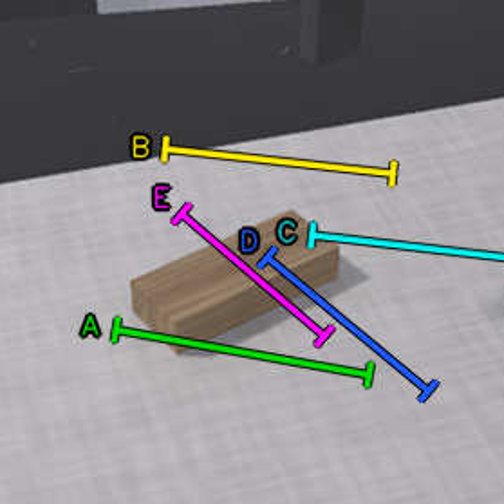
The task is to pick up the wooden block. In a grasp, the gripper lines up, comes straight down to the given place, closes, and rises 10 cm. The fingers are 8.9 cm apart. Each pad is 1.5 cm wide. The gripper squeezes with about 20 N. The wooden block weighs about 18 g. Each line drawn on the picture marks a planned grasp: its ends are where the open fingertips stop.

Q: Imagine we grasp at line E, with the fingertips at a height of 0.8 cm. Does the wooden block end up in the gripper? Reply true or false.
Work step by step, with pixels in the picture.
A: Open fingertips: (181, 213) and (324, 336)
Way in: clear.
The fingers overlap it by 0.7 cm from their tips.
Width at the pads: 2.8 cm
Once gripped, the pads press on it head-on.
Weight: about 18 g
Center of mass: (237, 278), 0.5 cm horizontally from the middle of where it's gripped
The pads can hold that.
Answer: true
